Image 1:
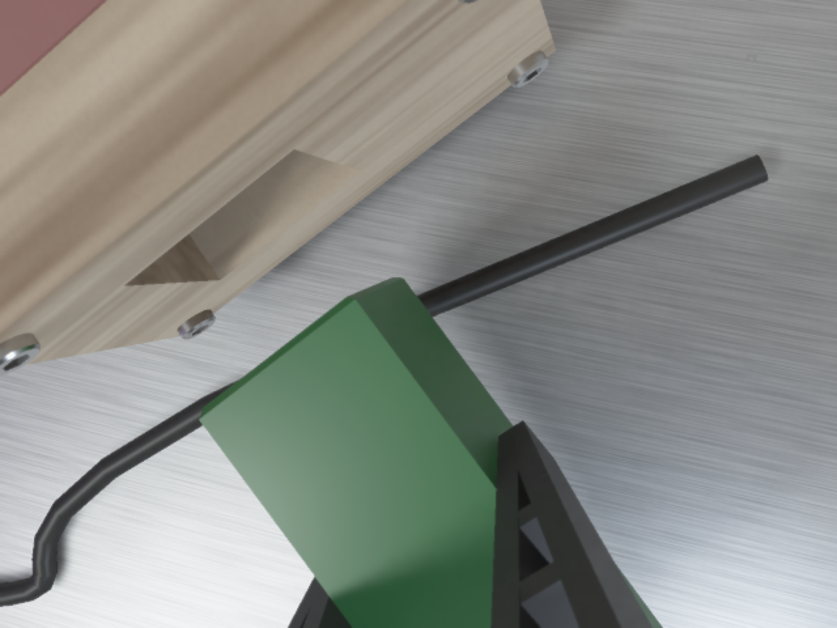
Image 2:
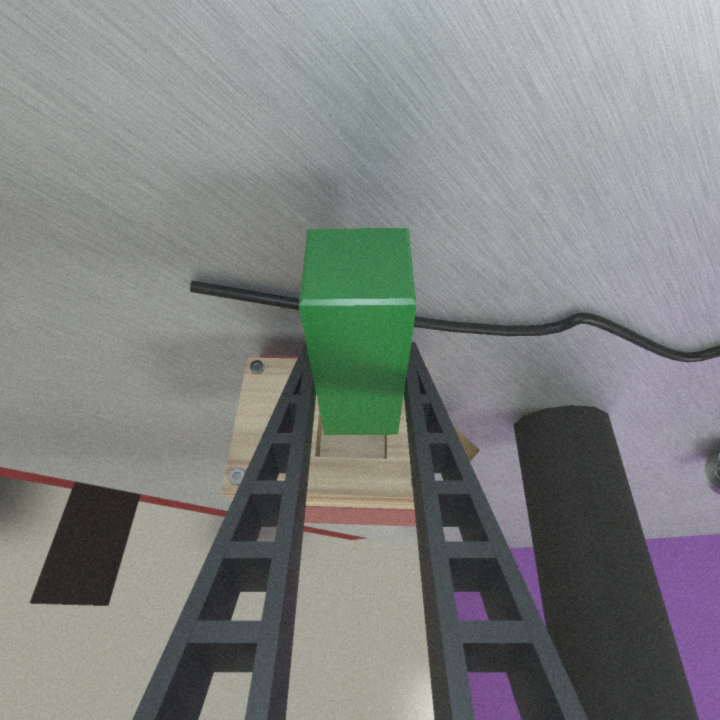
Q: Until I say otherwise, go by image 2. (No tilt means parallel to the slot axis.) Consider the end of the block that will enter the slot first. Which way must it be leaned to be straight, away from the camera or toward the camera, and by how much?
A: Away from the camera, 3.9°
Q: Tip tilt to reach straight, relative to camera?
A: 3.9° away from the camera.
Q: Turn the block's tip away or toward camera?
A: away
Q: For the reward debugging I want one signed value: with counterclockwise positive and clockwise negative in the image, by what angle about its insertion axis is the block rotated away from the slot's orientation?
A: 1.8°
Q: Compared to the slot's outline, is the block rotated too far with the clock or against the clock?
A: against
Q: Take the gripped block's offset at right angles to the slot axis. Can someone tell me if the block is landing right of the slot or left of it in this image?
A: It's landing right of it.
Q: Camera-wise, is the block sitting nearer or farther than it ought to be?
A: farther
